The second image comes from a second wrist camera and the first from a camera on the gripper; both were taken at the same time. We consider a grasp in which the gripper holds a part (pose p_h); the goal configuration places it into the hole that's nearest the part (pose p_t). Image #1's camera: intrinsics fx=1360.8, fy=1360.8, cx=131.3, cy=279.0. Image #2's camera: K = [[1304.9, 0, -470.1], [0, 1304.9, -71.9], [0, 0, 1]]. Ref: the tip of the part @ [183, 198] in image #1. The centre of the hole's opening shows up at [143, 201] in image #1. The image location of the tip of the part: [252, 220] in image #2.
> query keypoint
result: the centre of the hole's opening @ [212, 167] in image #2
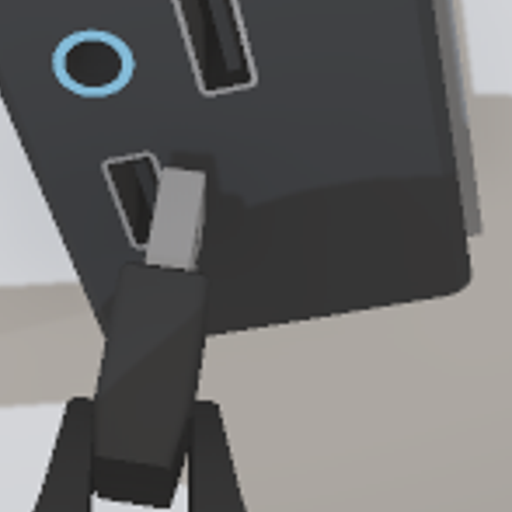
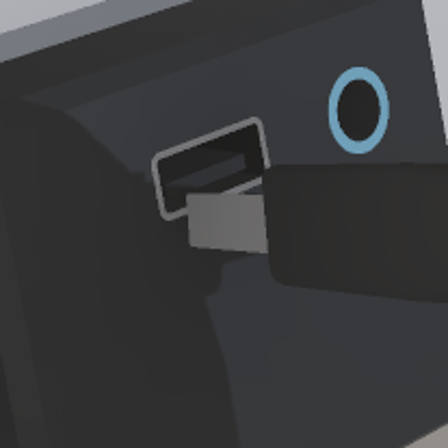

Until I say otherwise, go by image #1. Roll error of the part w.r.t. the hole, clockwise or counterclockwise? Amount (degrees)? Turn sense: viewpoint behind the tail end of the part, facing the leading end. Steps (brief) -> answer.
Across its leading end, its midline runs from [162, 195] to [204, 201]
Matched to the hole, that would run from [163, 199] to [203, 198]
So it's rolled about 16° clockwise
Answer: Clockwise, 16°
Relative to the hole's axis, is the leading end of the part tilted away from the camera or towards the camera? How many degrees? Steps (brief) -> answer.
If it were straight, the part would be seen about 42° from end-on
It's seen about 59° from end-on
Its tail end leans 59 - 42 = 17° away from the camera, so its leading end points towards the camera
Answer: Towards, 17°
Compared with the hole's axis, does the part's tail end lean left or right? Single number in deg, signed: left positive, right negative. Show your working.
Leading end at [183, 198]
30 mm back along its center line: [136, 461]
If it were straight, that would be at [184, 418]
The difference has a component of 47.7 px left
At about 10.68 px/mm, that's 47.7 / 10.68 = 4.5 mm
Its tail end leans asin(4.5 / 30) = 9° that way, so its leading end points right
Answer: 9
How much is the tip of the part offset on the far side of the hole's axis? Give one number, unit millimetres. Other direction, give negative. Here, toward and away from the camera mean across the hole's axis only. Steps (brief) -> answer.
Image #1: leading end at [183, 198], hole at [143, 201]
Image #2: leading end at [252, 220], hole at [212, 167]
Let g be the gap along the axis, d the offset away from image #1's camera, and s the offset to the right in image #1
s ≈ 4.3 mm
In image #1 it looks -0.4 mm out along the axis: 0.67 g + 0.75 d - 0.02 s = -0.4
In image #2 it looks 3.5 mm out along the axis: 0.76 g - 0.64 d + 0.09 s = 3.5
Solving: g = 2.1 mm, d = -2.3 mm
Answer: -2.3
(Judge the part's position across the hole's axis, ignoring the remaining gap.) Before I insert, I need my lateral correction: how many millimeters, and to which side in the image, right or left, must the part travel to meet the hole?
4.3 mm, left
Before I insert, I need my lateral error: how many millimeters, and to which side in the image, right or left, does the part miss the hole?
4.3 mm, right
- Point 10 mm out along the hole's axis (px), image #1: [141, 266]
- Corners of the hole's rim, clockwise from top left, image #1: [106, 164], [150, 155], [178, 237], [136, 245]
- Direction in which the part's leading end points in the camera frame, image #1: [0.17, -0.87, 0.46]
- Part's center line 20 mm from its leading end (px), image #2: [427, 229]
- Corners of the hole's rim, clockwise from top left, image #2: [155, 160], [256, 121], [266, 174], [165, 215]
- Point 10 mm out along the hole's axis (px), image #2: [318, 185]
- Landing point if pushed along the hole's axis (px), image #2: [231, 216]
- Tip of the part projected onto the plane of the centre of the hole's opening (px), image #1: [183, 185]
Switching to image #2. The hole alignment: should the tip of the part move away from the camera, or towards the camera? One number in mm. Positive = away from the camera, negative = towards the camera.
-3.1
